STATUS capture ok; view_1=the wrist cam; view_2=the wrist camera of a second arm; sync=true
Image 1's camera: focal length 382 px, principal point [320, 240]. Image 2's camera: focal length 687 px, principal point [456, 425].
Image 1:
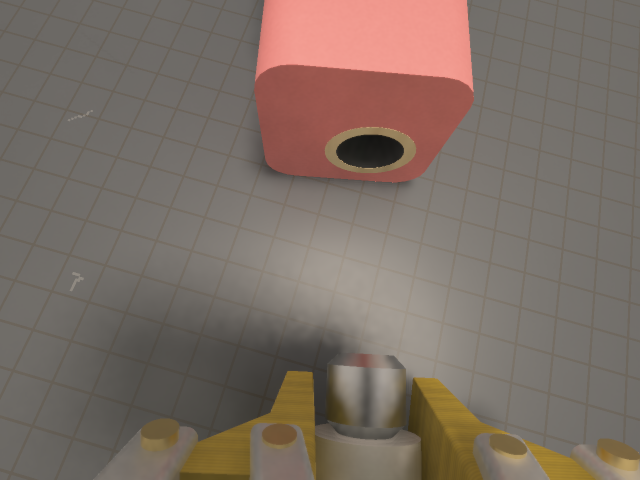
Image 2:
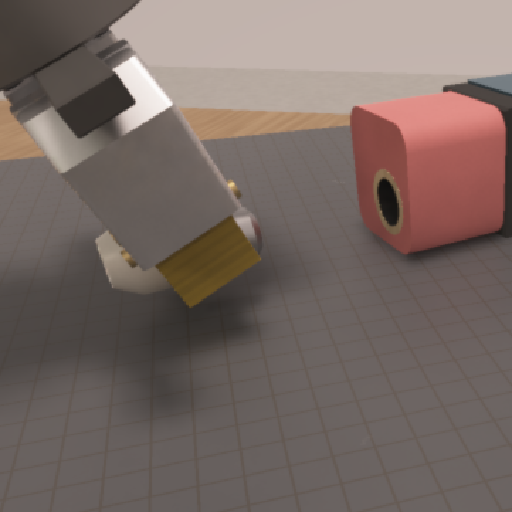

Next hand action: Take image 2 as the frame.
It's lined up and straight, so slide it straight in.
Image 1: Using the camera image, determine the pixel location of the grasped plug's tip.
[366, 353]
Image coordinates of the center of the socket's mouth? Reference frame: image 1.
[369, 152]
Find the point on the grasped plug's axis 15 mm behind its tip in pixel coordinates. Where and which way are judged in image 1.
[364, 439]
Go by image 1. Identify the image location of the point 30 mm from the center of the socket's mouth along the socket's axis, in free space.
[367, 283]
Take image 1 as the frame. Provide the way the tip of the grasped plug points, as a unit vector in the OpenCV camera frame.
[0.06, -0.96, 0.28]
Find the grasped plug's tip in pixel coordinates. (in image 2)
[256, 231]
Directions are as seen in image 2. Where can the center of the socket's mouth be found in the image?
[388, 202]
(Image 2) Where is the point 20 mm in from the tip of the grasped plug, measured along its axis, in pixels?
[187, 246]
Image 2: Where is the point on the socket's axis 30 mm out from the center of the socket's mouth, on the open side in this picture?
[300, 221]
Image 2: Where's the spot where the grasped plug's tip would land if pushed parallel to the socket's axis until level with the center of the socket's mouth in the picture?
[388, 202]
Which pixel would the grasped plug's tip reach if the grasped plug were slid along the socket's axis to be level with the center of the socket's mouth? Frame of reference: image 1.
[369, 152]
